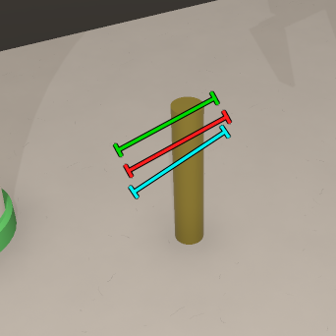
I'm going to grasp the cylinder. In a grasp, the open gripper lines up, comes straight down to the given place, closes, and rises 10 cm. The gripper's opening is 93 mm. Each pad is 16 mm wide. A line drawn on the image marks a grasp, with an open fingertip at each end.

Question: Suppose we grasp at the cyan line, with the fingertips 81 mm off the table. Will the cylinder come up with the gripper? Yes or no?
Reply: Yes
